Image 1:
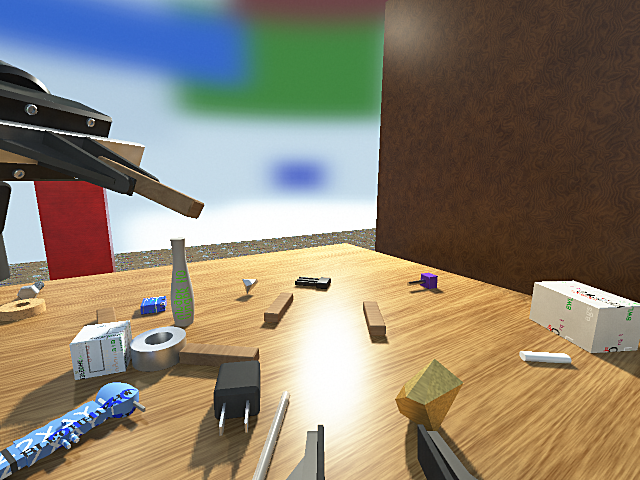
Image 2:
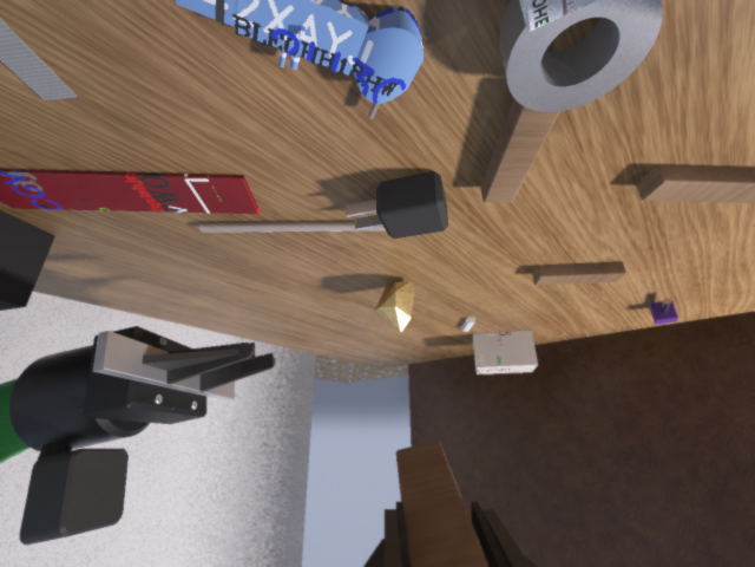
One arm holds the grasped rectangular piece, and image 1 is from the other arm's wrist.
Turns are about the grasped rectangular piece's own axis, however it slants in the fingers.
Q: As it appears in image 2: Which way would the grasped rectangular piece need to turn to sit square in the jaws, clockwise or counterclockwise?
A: Clockwise
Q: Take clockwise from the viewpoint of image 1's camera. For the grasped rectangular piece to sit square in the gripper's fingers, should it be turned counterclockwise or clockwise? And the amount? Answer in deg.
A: Counterclockwise, 14 degrees
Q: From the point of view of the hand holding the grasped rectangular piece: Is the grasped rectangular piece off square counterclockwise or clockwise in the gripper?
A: Counterclockwise
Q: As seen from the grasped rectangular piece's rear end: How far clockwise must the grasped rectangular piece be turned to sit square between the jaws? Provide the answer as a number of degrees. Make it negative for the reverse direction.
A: +14
